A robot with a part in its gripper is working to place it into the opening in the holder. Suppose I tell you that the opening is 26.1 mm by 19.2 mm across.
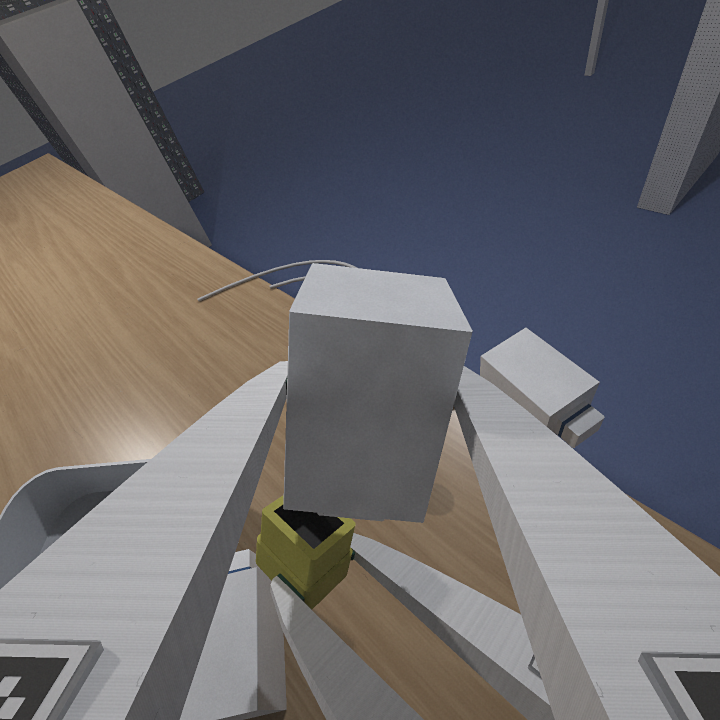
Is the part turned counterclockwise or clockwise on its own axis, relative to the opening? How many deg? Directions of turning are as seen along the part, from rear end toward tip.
Counterclockwise, 38.9°
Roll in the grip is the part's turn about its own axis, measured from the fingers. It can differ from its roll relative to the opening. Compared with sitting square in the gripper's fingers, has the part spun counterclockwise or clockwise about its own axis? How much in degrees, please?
Clockwise, 0.3°
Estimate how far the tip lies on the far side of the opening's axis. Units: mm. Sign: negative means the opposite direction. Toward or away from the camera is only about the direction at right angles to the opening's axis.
-11.2
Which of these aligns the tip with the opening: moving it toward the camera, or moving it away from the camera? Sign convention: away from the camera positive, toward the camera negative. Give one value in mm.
11.2
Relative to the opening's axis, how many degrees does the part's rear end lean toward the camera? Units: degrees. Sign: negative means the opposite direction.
-1.3
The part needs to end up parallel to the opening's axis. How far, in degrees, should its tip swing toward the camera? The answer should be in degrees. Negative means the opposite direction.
-1.3
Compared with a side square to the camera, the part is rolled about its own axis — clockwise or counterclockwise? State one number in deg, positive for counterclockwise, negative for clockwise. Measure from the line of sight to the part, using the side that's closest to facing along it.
3.4
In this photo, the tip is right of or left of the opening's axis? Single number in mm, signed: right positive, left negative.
16.4
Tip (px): (351, 500)
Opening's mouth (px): (309, 517)
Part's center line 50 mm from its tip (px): (366, 393)
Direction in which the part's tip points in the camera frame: [-0.11, 0.88, 0.47]
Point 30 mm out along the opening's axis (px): (316, 468)
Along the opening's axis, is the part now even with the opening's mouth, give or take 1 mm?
No
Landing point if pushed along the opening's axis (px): (342, 545)
